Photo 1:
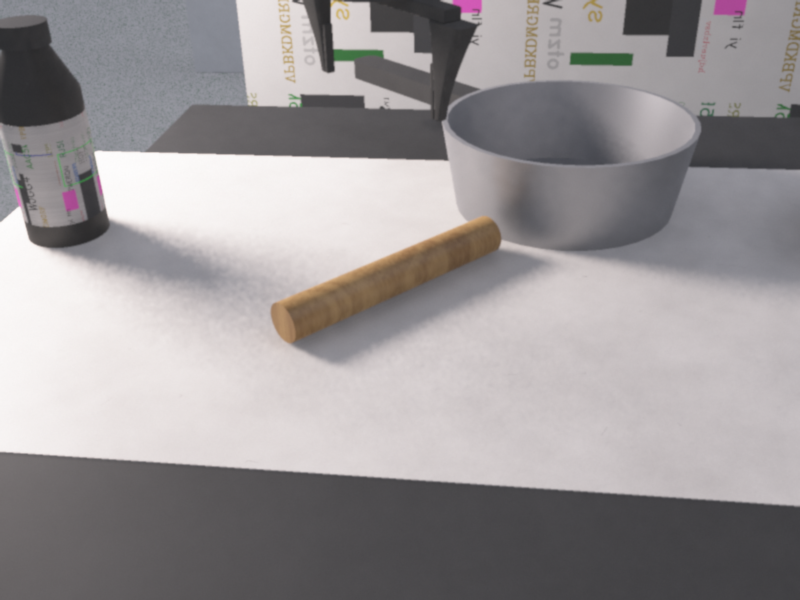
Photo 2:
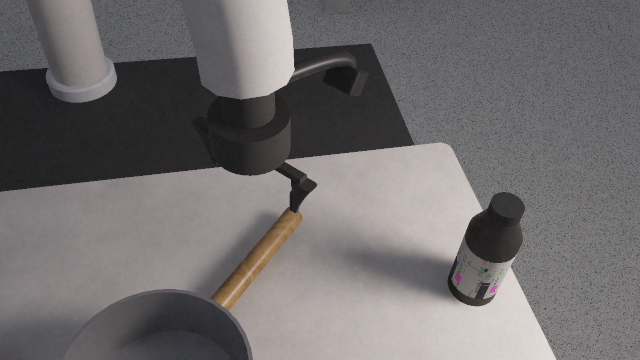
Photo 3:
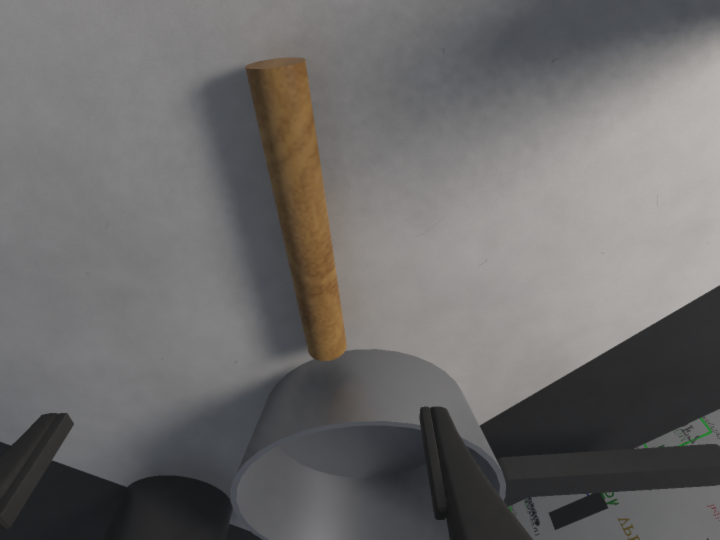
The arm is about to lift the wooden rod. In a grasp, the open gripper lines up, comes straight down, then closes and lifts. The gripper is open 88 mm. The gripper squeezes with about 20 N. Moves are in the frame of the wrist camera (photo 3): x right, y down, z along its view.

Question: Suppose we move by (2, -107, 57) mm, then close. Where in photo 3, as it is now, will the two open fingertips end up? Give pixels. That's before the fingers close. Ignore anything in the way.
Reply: (177, 89) and (404, 87)

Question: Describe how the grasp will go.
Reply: It's held firmly, and lifts cleanly.

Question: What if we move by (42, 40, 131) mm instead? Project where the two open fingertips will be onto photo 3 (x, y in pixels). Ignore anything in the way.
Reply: (305, 407) and (461, 404)

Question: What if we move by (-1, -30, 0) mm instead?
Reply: (68, 296) and (415, 292)

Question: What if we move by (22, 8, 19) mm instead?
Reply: (188, 422) and (482, 417)

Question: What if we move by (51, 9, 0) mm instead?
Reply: (275, 453) and (620, 446)
